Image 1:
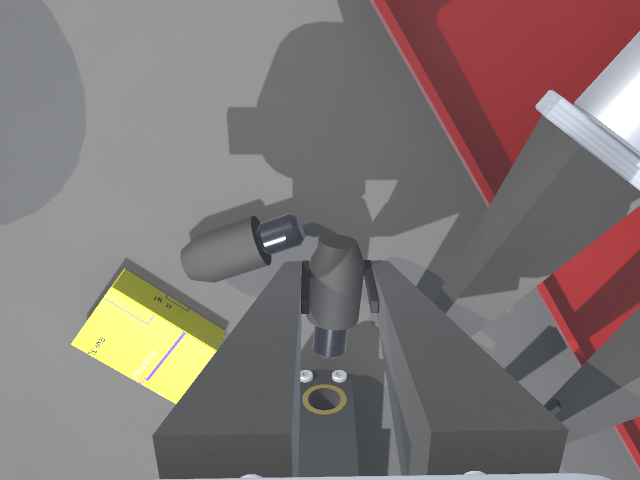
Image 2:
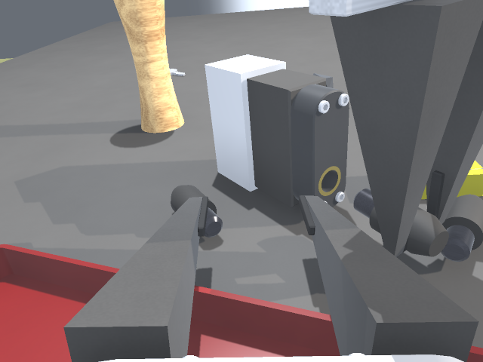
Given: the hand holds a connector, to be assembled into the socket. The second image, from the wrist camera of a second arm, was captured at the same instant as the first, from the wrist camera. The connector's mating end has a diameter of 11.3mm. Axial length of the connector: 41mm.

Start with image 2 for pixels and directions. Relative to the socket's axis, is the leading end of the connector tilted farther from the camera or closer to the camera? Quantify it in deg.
Farther, 2.8°

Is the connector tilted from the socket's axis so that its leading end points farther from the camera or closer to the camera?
Farther

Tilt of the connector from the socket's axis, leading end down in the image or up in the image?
Up

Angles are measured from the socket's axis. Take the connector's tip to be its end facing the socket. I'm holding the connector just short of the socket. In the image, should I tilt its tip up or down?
Down

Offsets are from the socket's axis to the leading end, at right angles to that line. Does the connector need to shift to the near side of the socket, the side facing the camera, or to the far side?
far

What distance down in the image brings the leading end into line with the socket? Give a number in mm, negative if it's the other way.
-1.2

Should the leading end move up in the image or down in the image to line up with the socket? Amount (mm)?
Up, 1.2 mm
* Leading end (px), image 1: x=328, y=351
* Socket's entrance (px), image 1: x=324, y=398
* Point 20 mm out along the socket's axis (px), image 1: x=324, y=352
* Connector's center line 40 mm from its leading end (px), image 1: x=339, y=243
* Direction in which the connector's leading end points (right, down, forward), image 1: [-0.08, 0.92, 0.39]
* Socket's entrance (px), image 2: x=329, y=181
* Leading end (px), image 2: x=359, y=198
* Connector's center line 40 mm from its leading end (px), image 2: x=437, y=243
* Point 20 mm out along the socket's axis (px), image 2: x=362, y=196
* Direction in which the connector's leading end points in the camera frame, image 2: [-0.52, -0.40, 0.76]
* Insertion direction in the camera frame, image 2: [-0.58, -0.35, 0.74]
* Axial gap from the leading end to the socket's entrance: 20.0 mm
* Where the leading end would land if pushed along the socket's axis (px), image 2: x=327, y=182
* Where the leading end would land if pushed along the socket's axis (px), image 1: x=328, y=398
